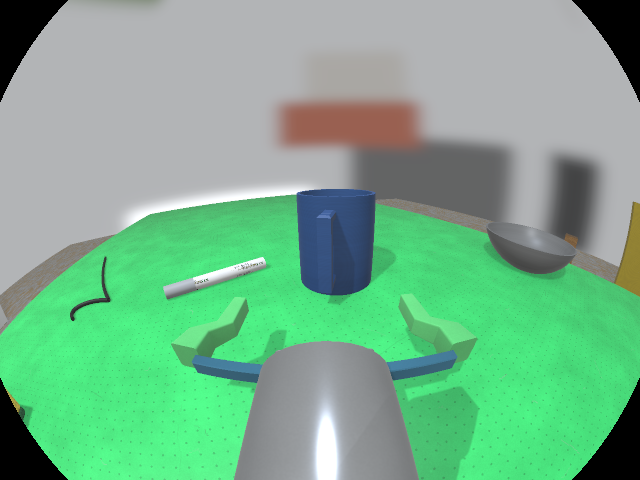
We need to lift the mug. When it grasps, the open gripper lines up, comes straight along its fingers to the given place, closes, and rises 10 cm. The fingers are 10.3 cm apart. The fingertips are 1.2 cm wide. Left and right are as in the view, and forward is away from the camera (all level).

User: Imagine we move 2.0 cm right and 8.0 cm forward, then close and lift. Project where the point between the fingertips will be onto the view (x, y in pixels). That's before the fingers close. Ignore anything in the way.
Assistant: [342, 257]

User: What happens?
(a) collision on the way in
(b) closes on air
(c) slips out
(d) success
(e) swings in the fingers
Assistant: d

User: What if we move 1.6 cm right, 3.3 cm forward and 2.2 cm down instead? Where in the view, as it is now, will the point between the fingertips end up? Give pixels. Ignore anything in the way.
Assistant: [343, 304]

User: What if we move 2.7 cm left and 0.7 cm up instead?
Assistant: [281, 296]

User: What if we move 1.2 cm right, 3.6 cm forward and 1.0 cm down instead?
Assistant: [337, 290]

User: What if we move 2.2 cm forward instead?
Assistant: [323, 288]
